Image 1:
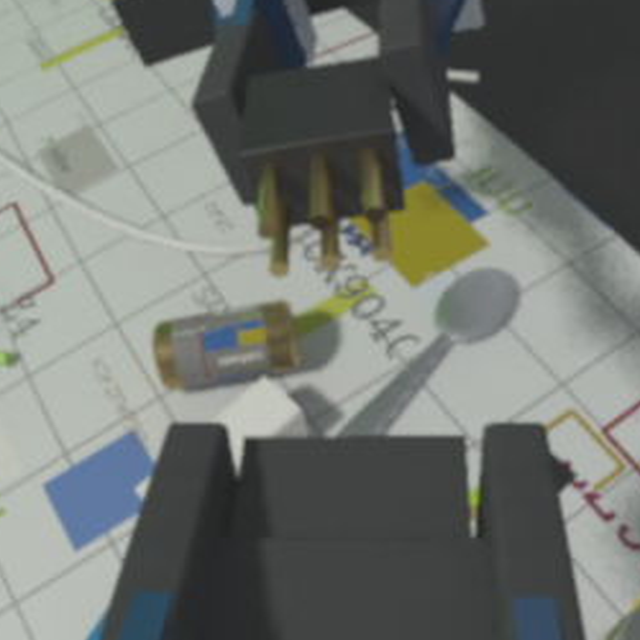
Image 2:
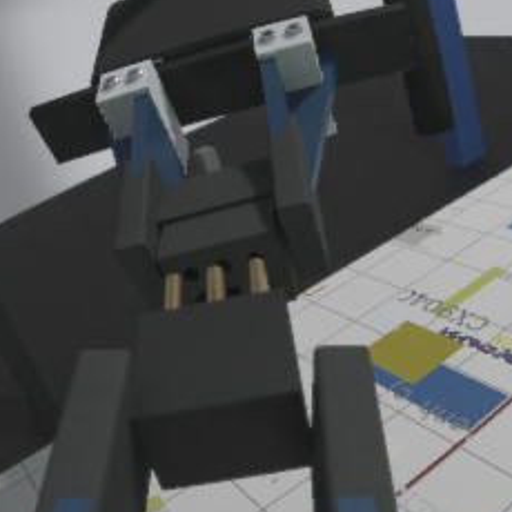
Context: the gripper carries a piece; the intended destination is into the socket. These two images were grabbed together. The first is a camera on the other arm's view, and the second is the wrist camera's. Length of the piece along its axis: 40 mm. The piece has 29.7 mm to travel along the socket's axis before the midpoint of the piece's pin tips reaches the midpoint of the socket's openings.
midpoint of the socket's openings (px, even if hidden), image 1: (358, 478)
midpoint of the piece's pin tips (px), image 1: (325, 243)
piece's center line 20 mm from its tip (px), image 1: (324, 165)
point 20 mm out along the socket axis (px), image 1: (361, 370)
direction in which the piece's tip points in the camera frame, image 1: [0.08, 0.78, -0.62]
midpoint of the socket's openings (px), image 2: (228, 280)
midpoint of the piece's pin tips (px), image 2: (219, 289)
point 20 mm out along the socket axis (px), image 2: (225, 332)
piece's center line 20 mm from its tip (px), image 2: (222, 356)
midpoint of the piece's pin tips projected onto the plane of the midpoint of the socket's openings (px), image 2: (224, 213)
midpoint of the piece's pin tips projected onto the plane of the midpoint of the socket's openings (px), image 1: (311, 401)

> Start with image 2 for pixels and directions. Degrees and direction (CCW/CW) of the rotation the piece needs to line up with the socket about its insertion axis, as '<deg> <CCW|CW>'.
6 CCW

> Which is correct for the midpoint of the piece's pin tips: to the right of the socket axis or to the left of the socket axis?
left

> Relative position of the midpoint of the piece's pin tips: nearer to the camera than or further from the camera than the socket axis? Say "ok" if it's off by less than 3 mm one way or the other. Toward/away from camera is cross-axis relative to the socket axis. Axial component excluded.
nearer

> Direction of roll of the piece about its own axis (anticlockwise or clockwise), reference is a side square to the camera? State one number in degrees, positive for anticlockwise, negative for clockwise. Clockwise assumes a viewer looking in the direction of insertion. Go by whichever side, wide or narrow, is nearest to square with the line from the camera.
9

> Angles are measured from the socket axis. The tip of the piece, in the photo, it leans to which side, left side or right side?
left

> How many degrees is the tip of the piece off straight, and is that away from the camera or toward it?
2°, away from the camera

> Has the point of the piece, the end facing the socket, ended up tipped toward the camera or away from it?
Away from it

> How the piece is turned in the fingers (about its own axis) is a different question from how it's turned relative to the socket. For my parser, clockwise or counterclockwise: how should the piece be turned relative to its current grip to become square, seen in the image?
clockwise

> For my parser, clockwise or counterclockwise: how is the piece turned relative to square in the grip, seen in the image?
counterclockwise
